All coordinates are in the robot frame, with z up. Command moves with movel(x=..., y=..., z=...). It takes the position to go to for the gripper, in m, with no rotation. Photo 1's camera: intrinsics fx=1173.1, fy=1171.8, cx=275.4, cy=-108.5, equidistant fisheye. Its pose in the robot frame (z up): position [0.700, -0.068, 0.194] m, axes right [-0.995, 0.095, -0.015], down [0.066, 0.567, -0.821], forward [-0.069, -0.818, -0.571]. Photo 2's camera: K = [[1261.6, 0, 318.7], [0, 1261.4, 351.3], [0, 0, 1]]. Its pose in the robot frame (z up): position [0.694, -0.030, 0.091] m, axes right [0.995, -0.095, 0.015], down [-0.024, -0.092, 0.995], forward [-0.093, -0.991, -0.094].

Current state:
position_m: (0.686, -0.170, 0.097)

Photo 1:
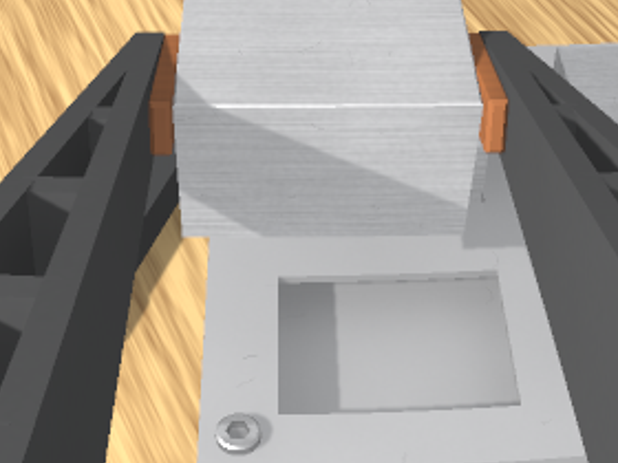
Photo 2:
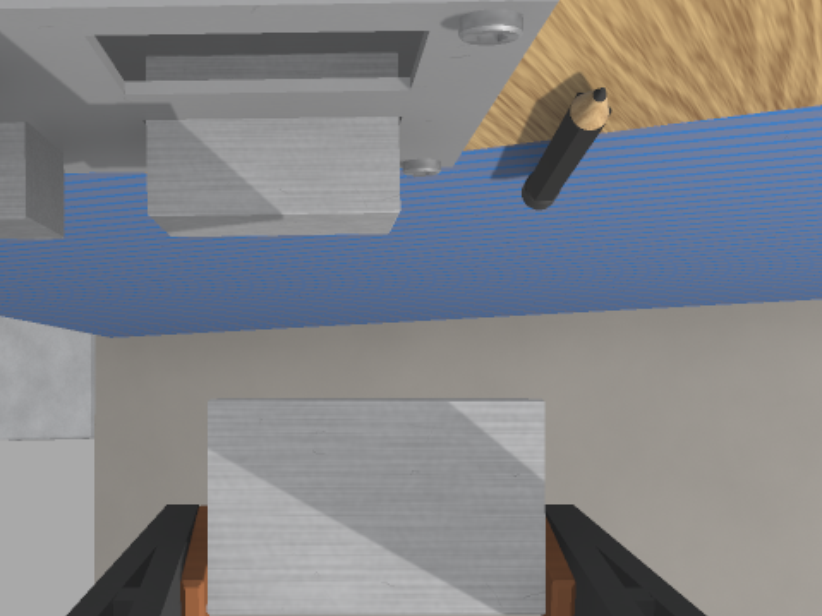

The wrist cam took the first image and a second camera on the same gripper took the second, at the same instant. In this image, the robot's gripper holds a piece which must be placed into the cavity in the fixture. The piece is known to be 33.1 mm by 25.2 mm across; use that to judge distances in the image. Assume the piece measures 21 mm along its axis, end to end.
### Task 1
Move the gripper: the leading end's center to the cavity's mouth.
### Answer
movel(x=0.675, y=-0.166, z=0.061)
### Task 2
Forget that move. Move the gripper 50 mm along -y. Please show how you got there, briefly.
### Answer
Now at (0.686, -0.170, 0.097)
Move by (0.000, -0.050, 0.000)
x: 0.686 + 0.000 = 0.686
y: -0.170 - 0.050 = -0.220
z: 0.097 + 0.000 = 0.097
Answer: movel(x=0.686, y=-0.220, z=0.097)
